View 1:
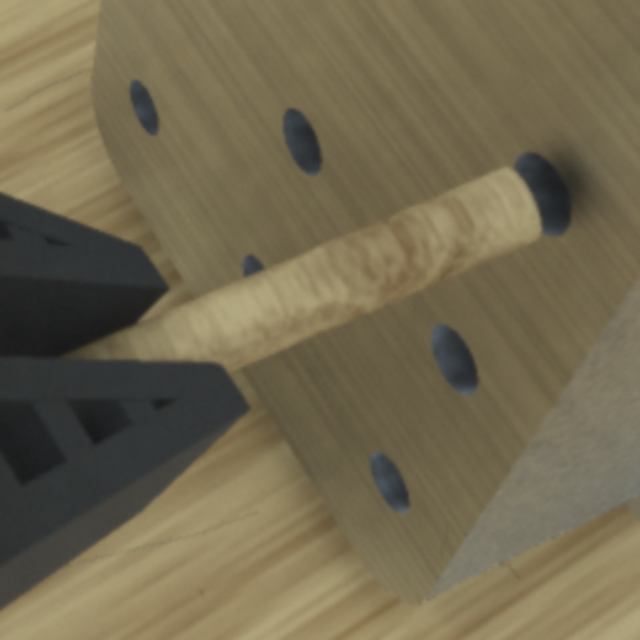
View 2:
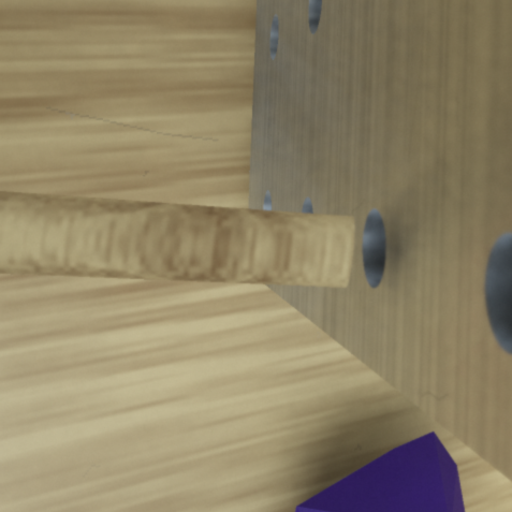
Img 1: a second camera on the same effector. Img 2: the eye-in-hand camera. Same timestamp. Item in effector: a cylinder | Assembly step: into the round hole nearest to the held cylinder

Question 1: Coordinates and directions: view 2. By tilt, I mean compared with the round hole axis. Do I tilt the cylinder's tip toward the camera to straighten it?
No.
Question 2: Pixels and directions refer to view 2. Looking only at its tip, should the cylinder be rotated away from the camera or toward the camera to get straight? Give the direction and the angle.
Away from the camera, 9°
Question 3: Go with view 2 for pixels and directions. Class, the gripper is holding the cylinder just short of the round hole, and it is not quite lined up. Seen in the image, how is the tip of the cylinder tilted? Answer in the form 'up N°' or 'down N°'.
down 5°
